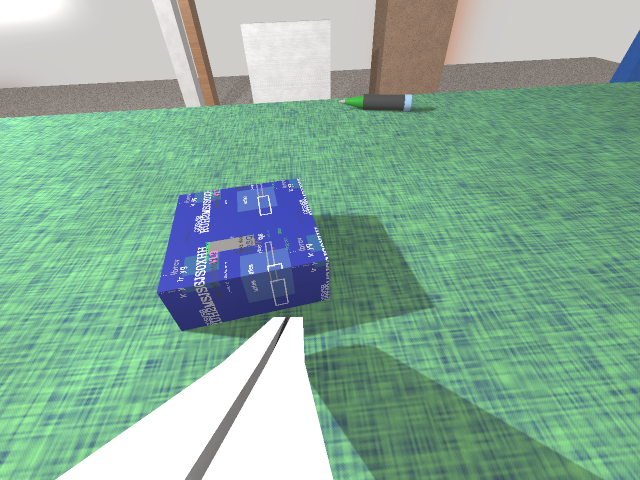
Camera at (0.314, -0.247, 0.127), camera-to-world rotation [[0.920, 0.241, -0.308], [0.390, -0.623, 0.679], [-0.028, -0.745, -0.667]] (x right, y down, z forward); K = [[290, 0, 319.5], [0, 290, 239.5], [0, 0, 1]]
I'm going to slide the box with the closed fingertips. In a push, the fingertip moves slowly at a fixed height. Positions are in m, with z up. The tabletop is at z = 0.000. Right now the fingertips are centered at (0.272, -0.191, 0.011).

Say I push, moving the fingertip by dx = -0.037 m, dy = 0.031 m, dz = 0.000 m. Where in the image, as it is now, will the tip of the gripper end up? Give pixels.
(255, 264)

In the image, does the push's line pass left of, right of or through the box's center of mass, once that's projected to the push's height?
Through it

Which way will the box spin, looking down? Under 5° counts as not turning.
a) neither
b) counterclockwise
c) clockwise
a

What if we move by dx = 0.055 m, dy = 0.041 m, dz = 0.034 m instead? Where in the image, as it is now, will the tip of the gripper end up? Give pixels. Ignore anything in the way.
(448, 249)

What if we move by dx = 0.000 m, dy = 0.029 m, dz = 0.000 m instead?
(315, 285)

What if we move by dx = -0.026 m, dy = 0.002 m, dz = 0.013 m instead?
(235, 293)

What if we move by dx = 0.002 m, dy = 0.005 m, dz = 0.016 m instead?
(293, 305)

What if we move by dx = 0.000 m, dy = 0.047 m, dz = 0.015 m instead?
(328, 241)
